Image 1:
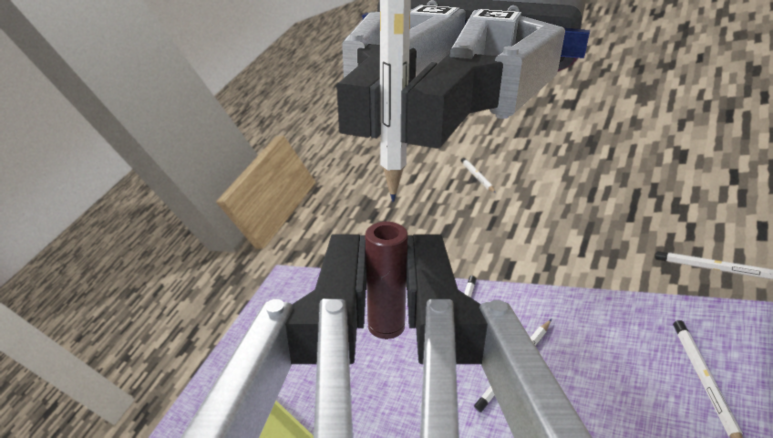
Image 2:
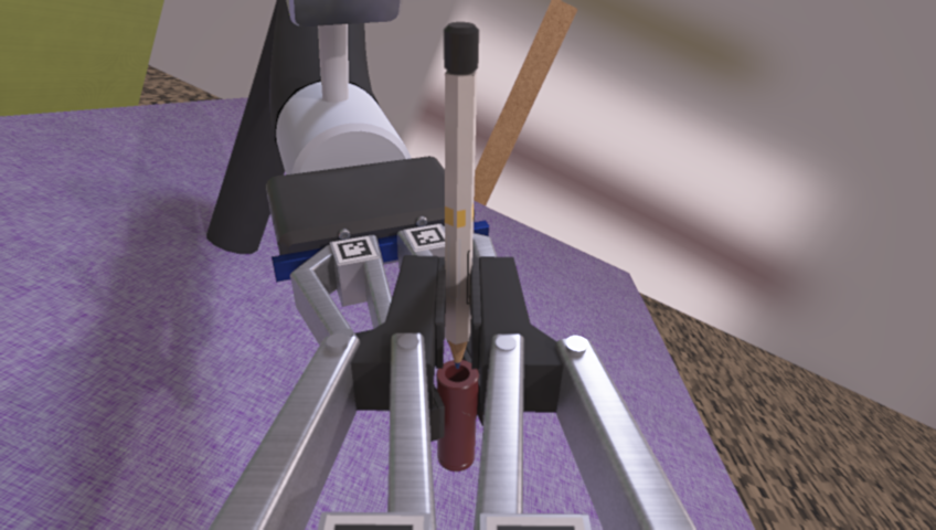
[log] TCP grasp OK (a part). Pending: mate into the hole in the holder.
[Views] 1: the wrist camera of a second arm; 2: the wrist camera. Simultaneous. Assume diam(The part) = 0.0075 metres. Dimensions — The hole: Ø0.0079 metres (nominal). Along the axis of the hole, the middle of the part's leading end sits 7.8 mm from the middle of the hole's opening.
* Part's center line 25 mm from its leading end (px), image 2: (458, 300)
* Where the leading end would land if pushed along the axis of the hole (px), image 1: (392, 222)
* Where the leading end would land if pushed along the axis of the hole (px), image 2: (457, 386)
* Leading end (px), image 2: (457, 368)
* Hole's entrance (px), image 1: (386, 232)
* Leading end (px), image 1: (393, 201)
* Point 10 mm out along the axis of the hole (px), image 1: (386, 204)
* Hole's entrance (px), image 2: (457, 373)
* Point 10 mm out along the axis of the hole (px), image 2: (457, 349)

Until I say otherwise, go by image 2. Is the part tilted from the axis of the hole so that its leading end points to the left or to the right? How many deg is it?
0 degrees

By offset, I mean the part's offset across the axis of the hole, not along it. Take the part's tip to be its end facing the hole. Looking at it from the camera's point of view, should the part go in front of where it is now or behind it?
behind

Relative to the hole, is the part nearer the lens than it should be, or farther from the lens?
Nearer
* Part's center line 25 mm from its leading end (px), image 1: (393, 124)
